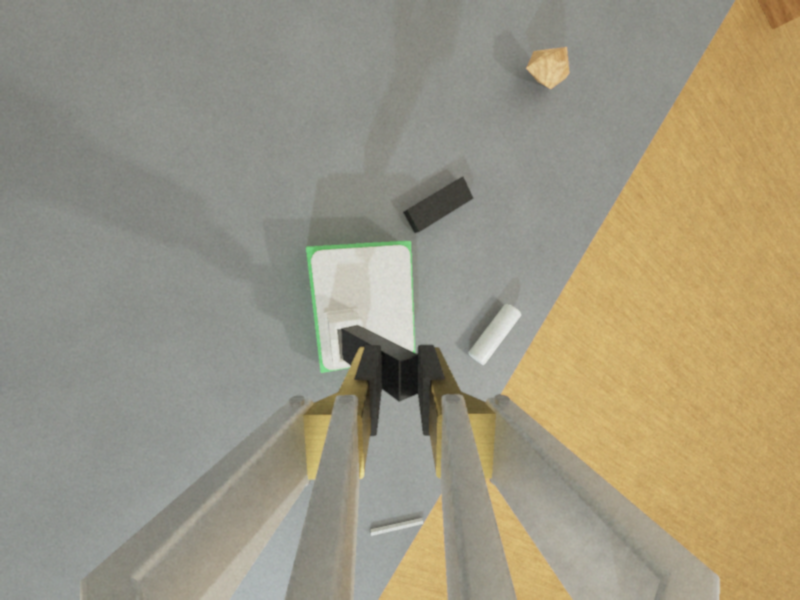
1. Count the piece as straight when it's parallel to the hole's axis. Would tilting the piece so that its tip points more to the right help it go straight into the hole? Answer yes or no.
yes
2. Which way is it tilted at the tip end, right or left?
left
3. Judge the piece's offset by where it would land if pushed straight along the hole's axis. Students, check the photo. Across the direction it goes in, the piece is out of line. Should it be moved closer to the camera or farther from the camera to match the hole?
Farther
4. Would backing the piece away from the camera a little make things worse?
No
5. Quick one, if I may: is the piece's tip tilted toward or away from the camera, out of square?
Toward
